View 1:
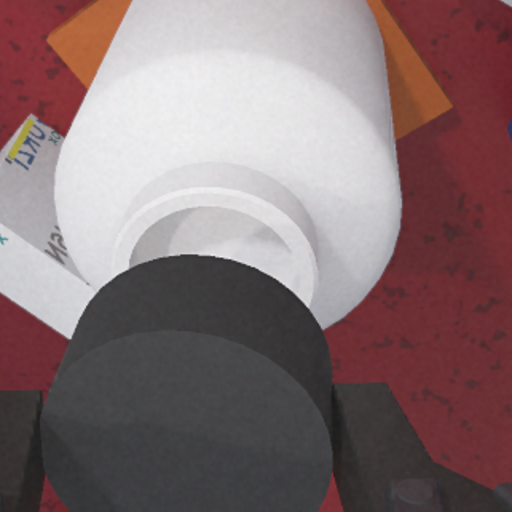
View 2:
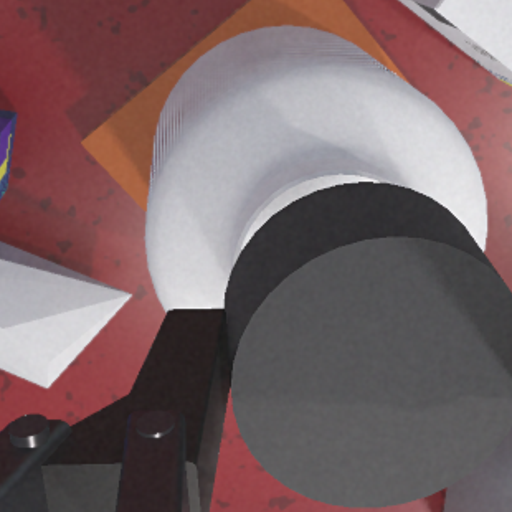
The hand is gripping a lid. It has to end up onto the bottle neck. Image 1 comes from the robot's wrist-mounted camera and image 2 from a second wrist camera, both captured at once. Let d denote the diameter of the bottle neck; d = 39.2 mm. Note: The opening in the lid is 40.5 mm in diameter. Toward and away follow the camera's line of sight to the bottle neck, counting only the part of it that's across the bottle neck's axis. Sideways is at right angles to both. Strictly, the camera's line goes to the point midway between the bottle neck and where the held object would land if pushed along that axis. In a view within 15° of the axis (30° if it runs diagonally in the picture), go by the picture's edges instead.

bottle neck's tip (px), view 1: (212, 280)
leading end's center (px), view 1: (200, 369)
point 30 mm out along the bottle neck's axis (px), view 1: (194, 386)
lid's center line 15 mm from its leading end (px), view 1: (189, 424)
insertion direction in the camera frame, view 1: [0.12, -0.54, 0.83]
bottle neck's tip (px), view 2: (338, 272)
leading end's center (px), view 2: (358, 307)
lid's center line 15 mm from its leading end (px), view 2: (375, 352)
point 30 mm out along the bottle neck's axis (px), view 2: (366, 335)
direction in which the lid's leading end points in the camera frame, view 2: [-0.18, -0.31, 0.93]
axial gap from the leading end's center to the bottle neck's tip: 23 mm
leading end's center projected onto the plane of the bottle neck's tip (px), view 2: (337, 261)
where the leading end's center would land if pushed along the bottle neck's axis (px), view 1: (213, 289)
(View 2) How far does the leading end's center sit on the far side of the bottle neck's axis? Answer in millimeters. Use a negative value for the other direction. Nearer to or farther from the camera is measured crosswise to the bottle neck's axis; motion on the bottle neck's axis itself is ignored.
-2
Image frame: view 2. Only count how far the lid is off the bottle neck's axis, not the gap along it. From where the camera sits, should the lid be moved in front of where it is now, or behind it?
behind
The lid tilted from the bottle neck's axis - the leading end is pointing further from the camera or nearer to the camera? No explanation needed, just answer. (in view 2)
nearer
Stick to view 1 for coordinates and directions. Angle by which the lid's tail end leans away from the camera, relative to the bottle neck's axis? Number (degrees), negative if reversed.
-5
